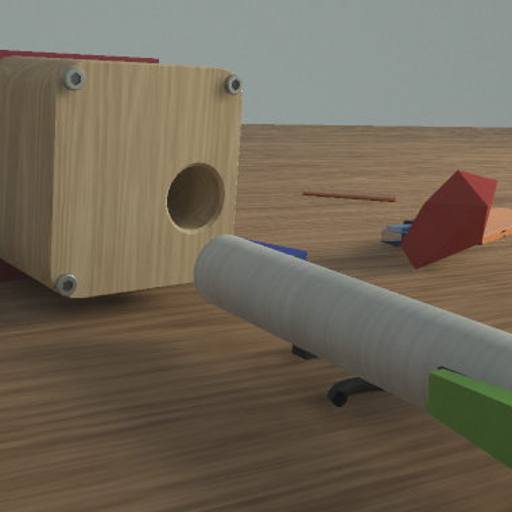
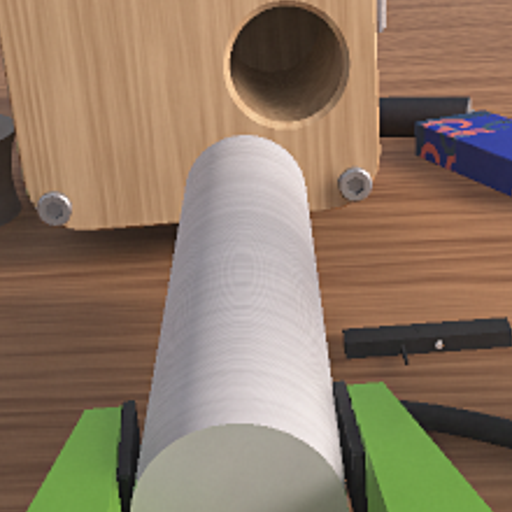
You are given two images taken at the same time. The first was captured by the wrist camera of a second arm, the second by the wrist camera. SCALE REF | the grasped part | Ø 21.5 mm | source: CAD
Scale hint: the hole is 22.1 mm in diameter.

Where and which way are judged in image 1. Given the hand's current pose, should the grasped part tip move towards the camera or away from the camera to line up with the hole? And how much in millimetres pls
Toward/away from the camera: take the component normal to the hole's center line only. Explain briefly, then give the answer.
Tip at (222, 269), hole at (196, 198)
Gap along the axis ≈ 29.4 mm
Pushed straight in, it lands at (167, 247)
Its miss has a component of 10.9 px towards the camera
Scale that way ≈ 2.37 px/mm
Offset = 10.9 / 2.37 = 4.6 mm
Final answer: 4.6 mm away
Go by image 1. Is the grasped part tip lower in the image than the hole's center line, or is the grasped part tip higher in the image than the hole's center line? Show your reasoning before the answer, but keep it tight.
Tip at (222, 269), hole at (196, 198)
Gap along the axis ≈ 29.4 mm
Pushed straight in, it lands at (167, 247)
Its miss has a component of 55.5 px down in the image
Scale that way ≈ 3.0 px/mm
Offset = 55.5 / 3.0 = 18.5 mm
Final answer: Lower
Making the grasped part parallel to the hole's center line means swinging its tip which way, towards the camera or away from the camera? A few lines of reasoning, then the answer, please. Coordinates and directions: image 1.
If it were straight, the grasped part would be seen about 41° from end-on
It's seen about 39° from end-on
Its back end leans 41 - 39 = 2° towards the camera, so its tip points away from the camera
Final answer: Towards
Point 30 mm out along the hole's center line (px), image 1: (254, 215)
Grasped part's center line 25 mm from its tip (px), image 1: (276, 291)
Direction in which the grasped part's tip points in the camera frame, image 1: [-0.52, -0.15, 0.84]
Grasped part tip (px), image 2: (245, 195)
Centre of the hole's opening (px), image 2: (286, 66)
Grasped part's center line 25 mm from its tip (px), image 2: (245, 241)
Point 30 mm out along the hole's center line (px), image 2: (299, 101)
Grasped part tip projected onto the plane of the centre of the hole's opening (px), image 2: (239, 152)
